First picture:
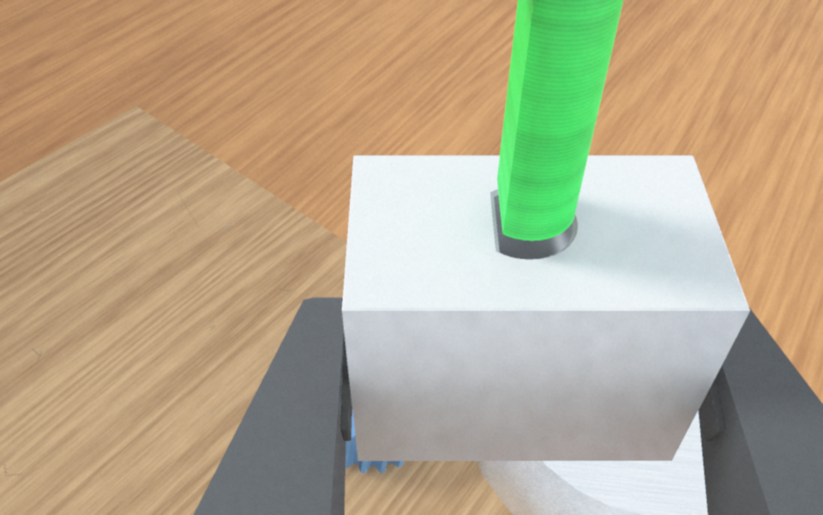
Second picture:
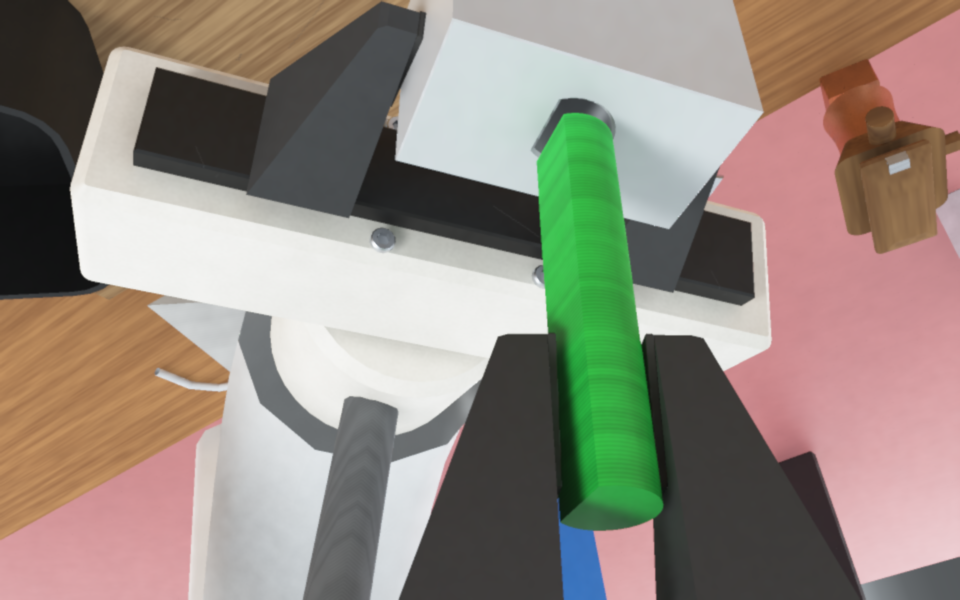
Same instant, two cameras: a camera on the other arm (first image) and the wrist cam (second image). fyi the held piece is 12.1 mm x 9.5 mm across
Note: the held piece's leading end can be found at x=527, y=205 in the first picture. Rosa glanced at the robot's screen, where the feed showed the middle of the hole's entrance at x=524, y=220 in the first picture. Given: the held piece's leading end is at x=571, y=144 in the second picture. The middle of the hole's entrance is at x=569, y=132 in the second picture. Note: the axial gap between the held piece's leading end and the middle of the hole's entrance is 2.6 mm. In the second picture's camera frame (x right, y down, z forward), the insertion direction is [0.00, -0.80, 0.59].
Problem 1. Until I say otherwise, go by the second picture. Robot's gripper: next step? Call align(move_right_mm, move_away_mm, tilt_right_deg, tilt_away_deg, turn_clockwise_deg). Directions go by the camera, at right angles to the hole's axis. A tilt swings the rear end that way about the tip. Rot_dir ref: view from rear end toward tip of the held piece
align(-0.1, 0.1, 0, 0, 0)
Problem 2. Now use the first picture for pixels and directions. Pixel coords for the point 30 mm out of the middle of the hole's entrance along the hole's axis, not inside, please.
x=557, y=9
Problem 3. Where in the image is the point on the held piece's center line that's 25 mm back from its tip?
x=555, y=29
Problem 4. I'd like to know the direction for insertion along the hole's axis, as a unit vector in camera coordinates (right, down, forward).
[0.00, 0.67, 0.74]
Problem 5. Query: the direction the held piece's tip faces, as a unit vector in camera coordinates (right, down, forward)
[-0.01, 0.67, 0.74]
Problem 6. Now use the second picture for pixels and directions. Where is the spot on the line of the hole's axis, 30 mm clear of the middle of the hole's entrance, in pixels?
x=584, y=295
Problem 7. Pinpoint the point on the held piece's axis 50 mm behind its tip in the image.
x=601, y=454
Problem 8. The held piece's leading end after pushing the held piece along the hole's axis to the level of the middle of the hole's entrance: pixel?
x=570, y=132
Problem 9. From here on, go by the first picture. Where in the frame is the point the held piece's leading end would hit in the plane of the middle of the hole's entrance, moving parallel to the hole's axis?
x=524, y=220
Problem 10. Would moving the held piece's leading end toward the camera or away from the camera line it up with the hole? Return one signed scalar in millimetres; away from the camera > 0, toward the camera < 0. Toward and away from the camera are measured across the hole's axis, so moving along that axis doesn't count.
-0.1
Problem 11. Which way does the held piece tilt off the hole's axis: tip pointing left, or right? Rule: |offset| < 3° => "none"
none
